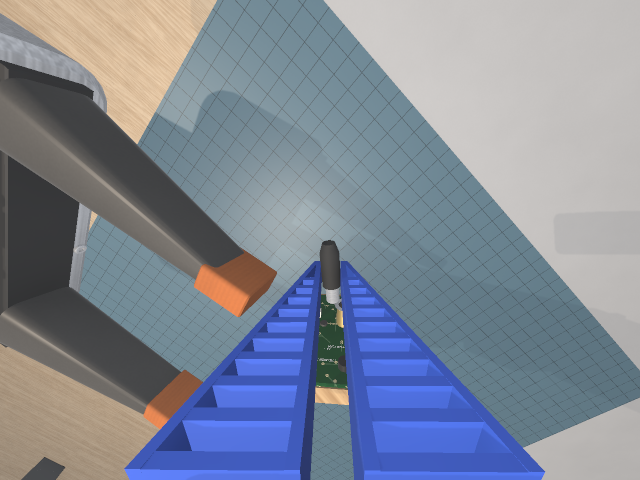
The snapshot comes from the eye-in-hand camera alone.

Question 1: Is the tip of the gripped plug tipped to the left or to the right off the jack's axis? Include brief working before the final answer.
Tip at (333, 301)
30 mm back along its center line: (330, 264)
If it were straight, that would be at (333, 263)
The difference has a component of 3.3 px to the left
At about 1.49 px/mm, that's 3.3 / 1.49 = 2.2 mm
Its tail end leans asin(2.2 / 30) = 4° that way, so its tip points to the right
So: right
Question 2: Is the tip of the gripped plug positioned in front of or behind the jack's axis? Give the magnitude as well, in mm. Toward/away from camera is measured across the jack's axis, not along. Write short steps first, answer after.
Tip at (333, 301), jack at (345, 304)
Gap along the axis ≈ 1.4 mm
Pushed straight in, it lands at (333, 302)
Its miss has a component of 1.6 px away from the viewer
Scale that way ≈ 0.84 px/mm
Offset = 1.6 / 0.84 = 1.9 mm
So: behind, 1.9 mm
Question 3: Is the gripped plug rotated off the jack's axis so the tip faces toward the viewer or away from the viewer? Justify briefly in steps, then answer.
If it were straight, the gripped plug would be seen about 55° from end-on
It's seen about 52° from end-on
Its tail end leans 55 - 52 = 3° toward the viewer, so its tip points away from the viewer
So: away
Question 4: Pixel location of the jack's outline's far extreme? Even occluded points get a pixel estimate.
(345, 300)
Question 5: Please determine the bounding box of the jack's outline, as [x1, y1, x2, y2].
[338, 300, 352, 309]
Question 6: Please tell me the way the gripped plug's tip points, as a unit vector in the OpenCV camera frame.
[0.07, 0.92, 0.39]
